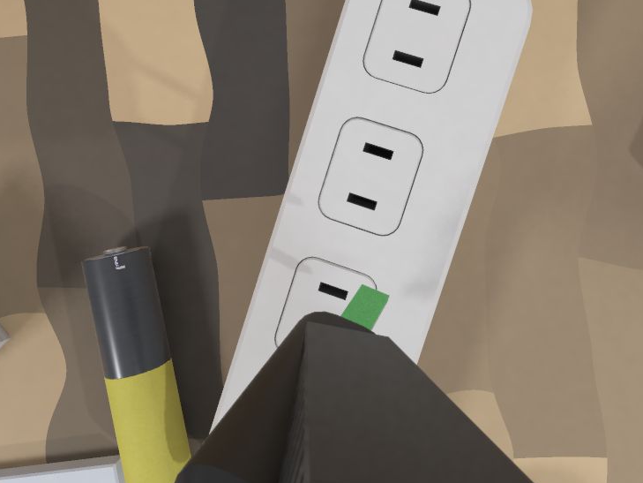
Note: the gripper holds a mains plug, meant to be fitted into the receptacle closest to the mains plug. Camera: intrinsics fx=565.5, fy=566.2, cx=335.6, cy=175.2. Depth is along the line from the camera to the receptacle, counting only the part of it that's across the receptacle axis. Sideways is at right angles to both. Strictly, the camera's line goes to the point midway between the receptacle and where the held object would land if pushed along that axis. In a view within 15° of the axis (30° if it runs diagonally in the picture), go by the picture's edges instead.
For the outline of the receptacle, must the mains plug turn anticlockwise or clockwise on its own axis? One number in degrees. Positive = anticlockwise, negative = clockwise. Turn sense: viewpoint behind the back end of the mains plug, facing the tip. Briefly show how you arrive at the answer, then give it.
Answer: Across its tip, its midline runs from (354, 310) to (381, 321)
Matched to the receptacle, that would run from (354, 310) to (381, 321)
So it's rolled about 0°
=> 0

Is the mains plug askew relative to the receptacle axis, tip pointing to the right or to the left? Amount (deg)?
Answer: Right, 7°

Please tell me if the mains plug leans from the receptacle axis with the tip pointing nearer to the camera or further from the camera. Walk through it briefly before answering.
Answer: Tip at (368, 315)
30 mm back along its center line: (314, 406)
If it were straight, that would be at (355, 364)
The difference has a component of 60.4 px further from the camera
At about 5.86 px/mm, that's 60.4 / 5.86 = 10.3 mm
Its back end leans asin(10.3 / 30) = 20° that way, so its tip points nearer to the camera
=> Nearer

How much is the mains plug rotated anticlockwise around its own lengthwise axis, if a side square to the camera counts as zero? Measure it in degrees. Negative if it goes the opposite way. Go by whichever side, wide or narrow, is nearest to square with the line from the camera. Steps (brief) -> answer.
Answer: Across its tip, its midline runs from (354, 310) to (381, 321)
Square to the camera, that would run from (355, 307) to (380, 323)
So it's rolled about 11° anticlockwise
=> +11

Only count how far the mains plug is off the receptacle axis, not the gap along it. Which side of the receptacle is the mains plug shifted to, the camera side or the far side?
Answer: The camera side, 8.1 mm.

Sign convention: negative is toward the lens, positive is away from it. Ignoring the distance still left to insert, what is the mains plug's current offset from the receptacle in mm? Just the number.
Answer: -8.1
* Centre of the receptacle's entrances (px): (325, 315)
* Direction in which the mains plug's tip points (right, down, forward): [0.35, -0.29, 0.89]
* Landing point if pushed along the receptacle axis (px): (372, 300)
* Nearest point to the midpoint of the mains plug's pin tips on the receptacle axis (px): (315, 332)
